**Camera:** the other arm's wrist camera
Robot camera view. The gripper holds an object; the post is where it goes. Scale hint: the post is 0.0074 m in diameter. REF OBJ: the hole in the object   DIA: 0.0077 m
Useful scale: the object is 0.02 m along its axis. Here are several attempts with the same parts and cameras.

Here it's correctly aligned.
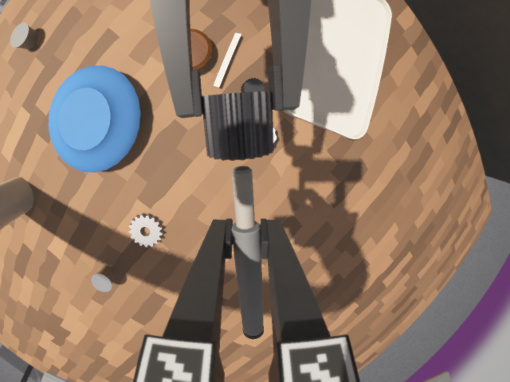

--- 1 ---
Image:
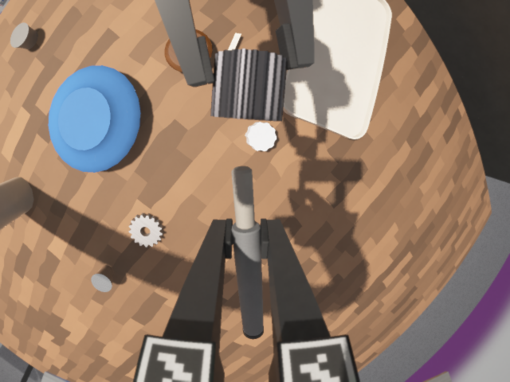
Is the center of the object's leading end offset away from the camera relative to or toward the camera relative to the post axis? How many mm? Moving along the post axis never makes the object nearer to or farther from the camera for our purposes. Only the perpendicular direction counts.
Toward, 2.6 mm
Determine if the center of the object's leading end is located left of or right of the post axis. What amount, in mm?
Right, 2.7 mm
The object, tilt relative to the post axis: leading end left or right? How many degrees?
Left, 8°
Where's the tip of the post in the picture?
[241, 168]
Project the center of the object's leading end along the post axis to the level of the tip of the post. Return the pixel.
[249, 170]
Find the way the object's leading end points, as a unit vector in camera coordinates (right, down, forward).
[-0.08, 0.94, 0.33]
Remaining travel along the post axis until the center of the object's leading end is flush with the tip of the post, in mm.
17.9 mm

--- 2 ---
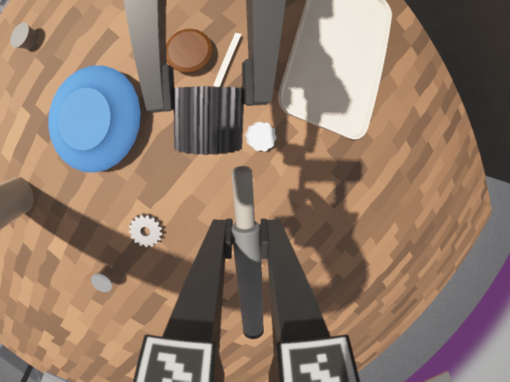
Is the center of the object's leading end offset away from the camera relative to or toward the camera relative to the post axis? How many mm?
Toward, 0.5 mm
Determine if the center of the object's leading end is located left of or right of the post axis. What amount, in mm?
Left, 10.8 mm
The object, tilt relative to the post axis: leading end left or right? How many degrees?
Left, 6°
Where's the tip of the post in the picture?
[241, 168]
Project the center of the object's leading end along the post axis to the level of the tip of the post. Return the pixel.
[211, 171]
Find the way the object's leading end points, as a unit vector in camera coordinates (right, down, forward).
[-0.04, 0.93, 0.36]
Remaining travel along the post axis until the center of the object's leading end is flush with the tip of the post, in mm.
8.7 mm

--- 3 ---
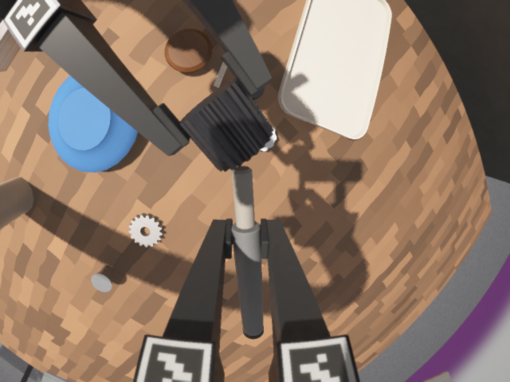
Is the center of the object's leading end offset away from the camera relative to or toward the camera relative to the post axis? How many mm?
Toward, 2.2 mm
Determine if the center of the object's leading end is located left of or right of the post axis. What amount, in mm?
Right, 1.4 mm
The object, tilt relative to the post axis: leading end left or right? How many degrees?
Right, 32°
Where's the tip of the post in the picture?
[241, 168]
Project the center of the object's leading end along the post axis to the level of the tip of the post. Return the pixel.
[245, 169]
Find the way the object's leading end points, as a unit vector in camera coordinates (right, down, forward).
[0.57, 0.68, 0.46]
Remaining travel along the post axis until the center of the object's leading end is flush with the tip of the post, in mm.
7.9 mm

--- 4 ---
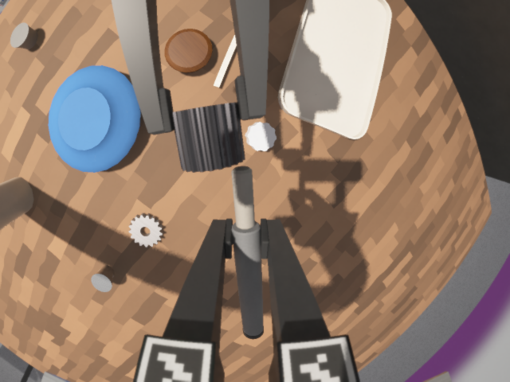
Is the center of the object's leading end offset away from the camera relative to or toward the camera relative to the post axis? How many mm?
Away, 2.2 mm
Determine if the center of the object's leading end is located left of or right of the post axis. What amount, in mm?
Left, 9.8 mm
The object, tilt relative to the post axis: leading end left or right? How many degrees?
Right, 3°
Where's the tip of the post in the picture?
[241, 168]
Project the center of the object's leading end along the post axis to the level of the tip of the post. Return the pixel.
[213, 169]
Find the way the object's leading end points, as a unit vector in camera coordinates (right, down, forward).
[0.12, 0.93, 0.35]
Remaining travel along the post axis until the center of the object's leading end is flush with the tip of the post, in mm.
2.4 mm

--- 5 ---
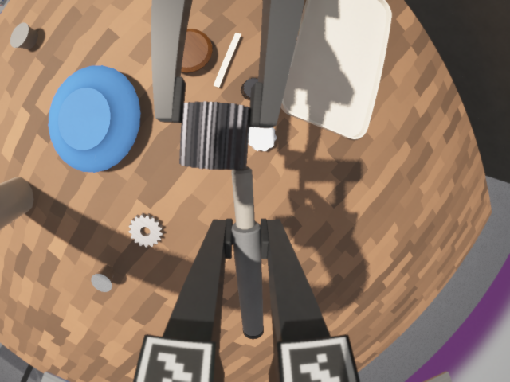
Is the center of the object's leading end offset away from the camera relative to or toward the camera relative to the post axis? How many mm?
Toward, 1.3 mm
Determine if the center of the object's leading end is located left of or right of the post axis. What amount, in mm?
Left, 9.8 mm
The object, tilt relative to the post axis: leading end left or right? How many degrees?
Left, 9°
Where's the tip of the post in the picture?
[241, 168]
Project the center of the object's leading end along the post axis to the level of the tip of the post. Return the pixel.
[213, 171]
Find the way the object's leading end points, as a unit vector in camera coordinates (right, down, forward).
[-0.08, 0.97, 0.22]
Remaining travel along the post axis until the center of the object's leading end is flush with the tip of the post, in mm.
2.6 mm

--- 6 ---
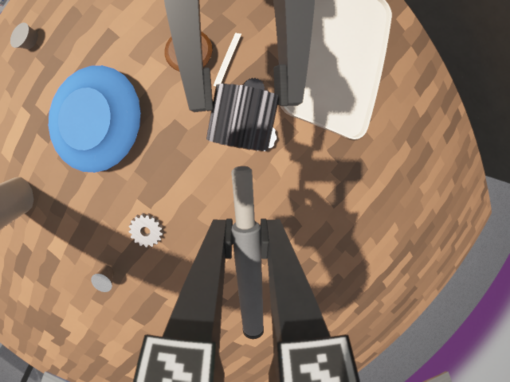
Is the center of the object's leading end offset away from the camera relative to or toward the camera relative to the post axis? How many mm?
Away, 5.9 mm
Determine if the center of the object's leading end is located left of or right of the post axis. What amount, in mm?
Left, 0.9 mm
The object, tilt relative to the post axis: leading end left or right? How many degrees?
Left, 15°
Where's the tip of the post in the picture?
[241, 168]
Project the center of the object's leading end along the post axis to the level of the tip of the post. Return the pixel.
[238, 163]
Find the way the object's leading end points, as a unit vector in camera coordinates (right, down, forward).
[-0.19, 0.94, 0.28]
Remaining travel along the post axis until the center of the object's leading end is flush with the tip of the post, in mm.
7.6 mm
